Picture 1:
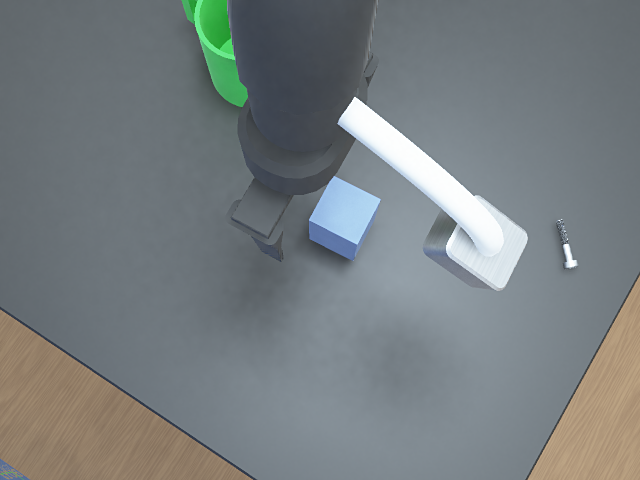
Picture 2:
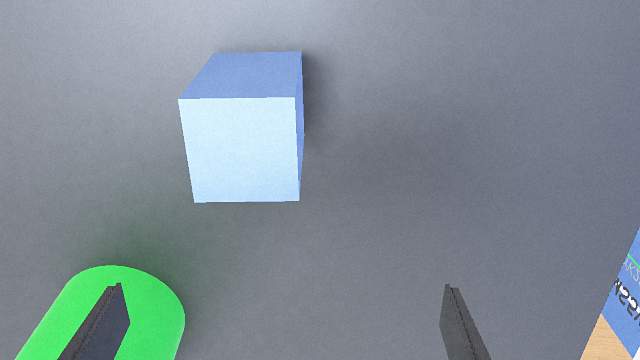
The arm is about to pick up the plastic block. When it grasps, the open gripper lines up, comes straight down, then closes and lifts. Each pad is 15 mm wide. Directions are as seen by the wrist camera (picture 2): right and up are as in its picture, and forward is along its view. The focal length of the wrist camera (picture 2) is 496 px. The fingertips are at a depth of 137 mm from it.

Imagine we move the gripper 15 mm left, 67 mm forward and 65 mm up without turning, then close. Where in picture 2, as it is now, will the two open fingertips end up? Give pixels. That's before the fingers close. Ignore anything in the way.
[154, 105] and [365, 106]

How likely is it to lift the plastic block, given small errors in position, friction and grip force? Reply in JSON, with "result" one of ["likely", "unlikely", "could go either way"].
{"result": "likely"}

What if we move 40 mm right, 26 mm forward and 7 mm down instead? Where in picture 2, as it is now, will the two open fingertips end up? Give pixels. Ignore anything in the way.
[278, 302] and [542, 304]

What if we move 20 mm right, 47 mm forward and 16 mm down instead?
[229, 314] and [463, 315]

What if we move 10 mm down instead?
[126, 337] and [441, 338]

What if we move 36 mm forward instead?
[166, 277] and [416, 278]
